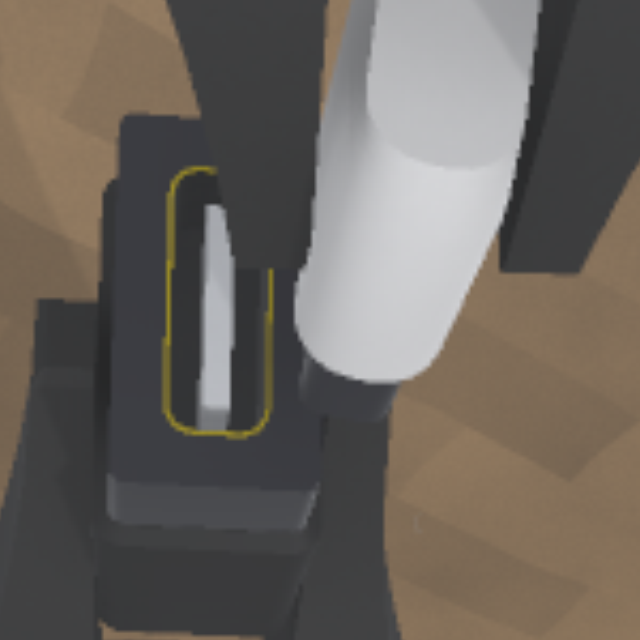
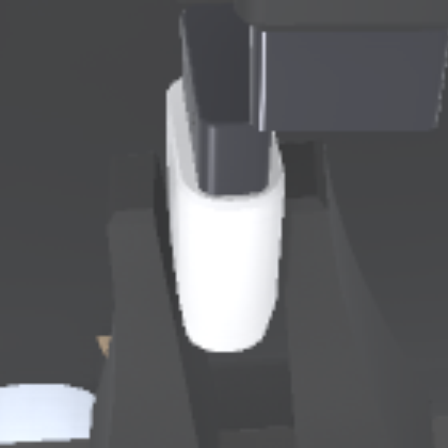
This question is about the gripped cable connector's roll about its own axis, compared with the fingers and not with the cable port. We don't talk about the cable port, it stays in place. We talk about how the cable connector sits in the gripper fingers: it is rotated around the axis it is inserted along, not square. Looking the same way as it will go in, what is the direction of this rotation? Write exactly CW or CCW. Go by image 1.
CW
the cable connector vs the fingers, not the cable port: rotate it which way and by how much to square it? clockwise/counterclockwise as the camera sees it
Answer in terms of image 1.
counterclockwise, 7°
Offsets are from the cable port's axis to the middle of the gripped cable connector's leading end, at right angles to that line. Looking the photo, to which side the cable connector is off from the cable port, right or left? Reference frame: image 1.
Right
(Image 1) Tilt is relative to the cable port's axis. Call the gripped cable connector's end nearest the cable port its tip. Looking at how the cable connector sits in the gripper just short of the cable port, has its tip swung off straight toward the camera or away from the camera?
Its tip has swung 3° toward the camera.
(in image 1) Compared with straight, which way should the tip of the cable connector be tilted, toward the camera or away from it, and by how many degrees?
Away from the camera, 3°
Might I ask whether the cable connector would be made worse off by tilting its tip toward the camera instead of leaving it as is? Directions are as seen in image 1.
Yes
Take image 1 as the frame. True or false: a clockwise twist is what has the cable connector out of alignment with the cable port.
True
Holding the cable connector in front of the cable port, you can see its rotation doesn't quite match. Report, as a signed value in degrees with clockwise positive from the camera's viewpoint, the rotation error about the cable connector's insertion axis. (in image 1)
+7 degrees
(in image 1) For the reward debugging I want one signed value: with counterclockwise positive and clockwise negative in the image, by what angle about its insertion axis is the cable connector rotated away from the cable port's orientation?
-7°
